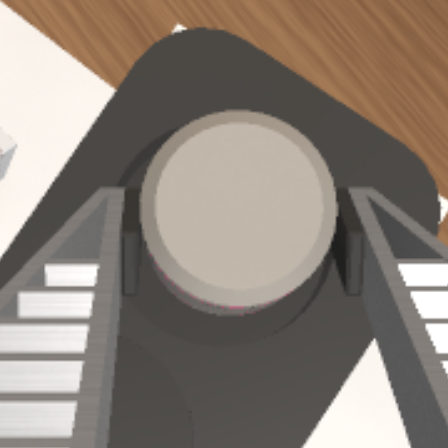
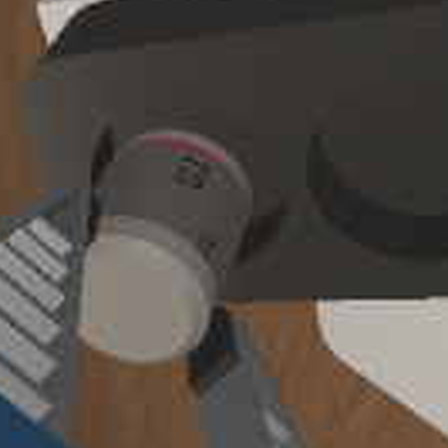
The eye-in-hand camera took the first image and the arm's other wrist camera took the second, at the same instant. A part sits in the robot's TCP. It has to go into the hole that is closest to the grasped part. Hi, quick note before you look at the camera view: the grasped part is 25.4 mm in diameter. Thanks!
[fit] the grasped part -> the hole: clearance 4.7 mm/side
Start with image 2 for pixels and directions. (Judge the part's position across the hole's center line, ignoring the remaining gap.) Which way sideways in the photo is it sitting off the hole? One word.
left
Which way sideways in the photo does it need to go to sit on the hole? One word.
right
